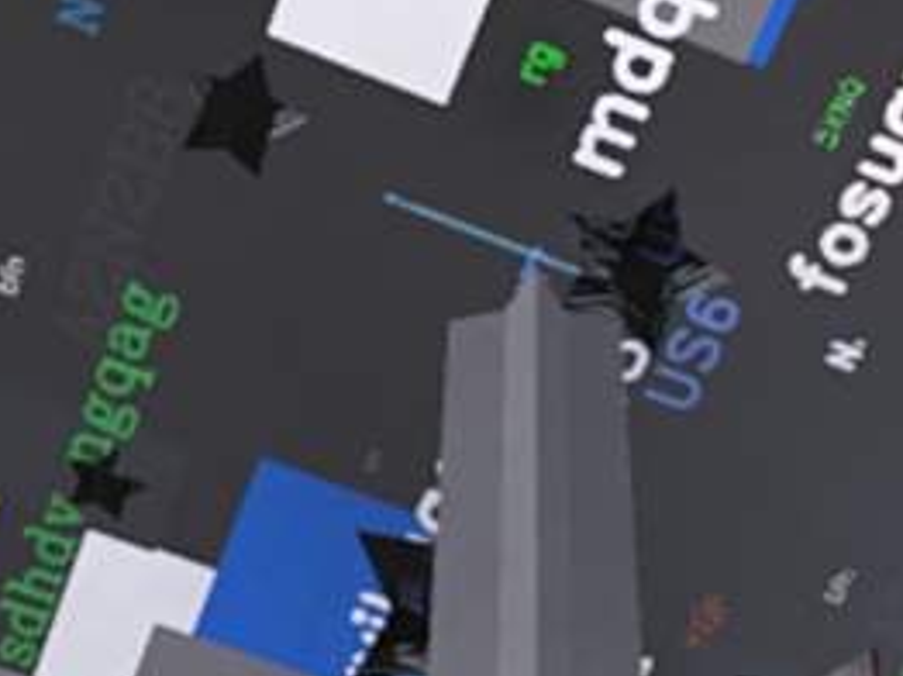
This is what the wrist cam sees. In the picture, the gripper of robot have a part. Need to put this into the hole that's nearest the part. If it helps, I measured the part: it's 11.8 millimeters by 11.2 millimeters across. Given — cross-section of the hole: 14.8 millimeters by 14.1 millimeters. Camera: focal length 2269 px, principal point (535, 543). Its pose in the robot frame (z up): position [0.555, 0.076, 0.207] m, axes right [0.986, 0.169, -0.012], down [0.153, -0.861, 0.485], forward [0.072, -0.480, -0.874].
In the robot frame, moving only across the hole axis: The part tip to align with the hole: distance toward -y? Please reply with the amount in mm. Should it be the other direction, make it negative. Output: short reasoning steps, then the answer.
Move to the right ≈ 7.5 mm, along [0.98, 0.20, 0.00]
Move away from the viewer ≈ 5.0 mm, along [0.20, -0.98, 0.00]
y: 7.5 × 0.2 + 5.0 × -0.98 = -3.4 mm
Final answer: 3.4
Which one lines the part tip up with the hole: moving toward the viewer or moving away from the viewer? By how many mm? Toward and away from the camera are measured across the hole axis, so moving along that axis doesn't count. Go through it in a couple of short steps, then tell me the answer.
Tip at (535, 345), hole at (635, 271)
Gap along the axis ≈ 25.1 mm
Pushed straight in, it lands at (539, 214)
Its miss has a component of 59.4 px toward the viewer
Scale that way ≈ 11.83 px/mm
Offset = 59.4 / 11.83 = 5.0 mm
Final answer: 5.0 mm away
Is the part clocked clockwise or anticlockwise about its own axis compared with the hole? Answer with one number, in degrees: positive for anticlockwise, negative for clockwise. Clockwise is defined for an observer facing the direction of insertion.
22
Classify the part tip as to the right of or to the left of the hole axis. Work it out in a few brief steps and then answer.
Tip at (535, 345), hole at (635, 271)
Gap along the axis ≈ 25.1 mm
Pushed straight in, it lands at (539, 214)
Its miss has a component of 95.1 px to the left
Scale that way ≈ 12.6 px/mm
Offset = 95.1 / 12.6 = 7.5 mm
Final answer: left
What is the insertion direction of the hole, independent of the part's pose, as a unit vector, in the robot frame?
[0.00, 0.00, -1.00]
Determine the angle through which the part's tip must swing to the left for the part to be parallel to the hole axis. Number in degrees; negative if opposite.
0
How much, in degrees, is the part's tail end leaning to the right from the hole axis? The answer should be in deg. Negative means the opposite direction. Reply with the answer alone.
0
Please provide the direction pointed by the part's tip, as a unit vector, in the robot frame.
[-0.03, 0.11, -0.99]
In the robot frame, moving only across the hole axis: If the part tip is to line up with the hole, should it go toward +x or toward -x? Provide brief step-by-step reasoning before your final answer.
Move to the right ≈ 7.5 mm, along [0.98, 0.20, 0.00]
Move away from the viewer ≈ 5.0 mm, along [0.20, -0.98, 0.00]
x: 7.5 × 0.98 + 5.0 × 0.2 = 8.4 mm
Final answer: +x
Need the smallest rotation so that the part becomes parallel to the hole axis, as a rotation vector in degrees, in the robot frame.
[-7, -2, 0]
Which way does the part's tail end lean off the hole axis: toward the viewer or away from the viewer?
away
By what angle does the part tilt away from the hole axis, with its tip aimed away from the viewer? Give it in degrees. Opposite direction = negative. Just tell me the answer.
-7
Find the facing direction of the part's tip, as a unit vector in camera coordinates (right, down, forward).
[0.00, -0.59, 0.81]
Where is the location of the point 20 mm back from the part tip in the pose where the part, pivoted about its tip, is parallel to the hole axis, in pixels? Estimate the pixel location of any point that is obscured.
(531, 478)
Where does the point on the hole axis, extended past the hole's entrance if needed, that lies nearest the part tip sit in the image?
(645, 408)
